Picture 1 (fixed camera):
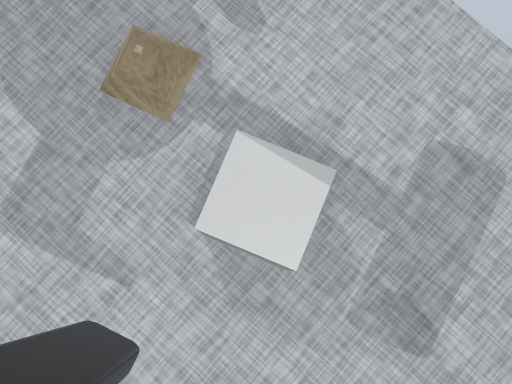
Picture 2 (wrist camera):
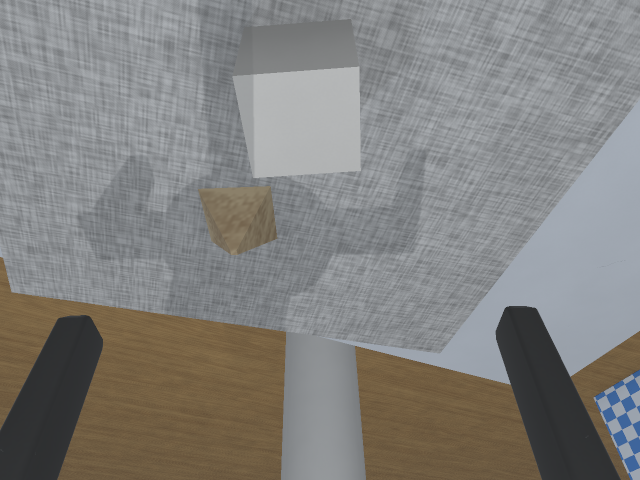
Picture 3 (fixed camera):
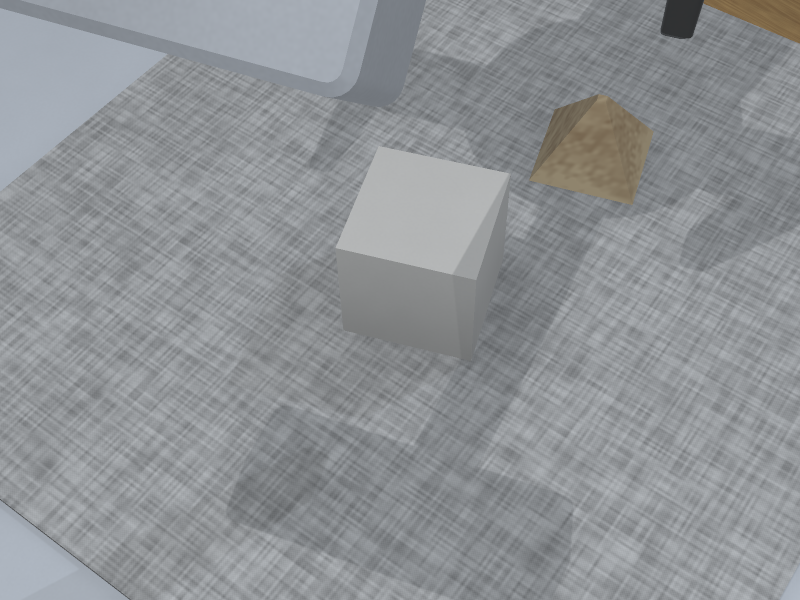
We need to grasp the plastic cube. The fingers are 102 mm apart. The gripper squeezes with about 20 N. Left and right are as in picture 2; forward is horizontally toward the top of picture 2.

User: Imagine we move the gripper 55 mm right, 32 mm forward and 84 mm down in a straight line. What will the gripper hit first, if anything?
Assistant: The plastic cube
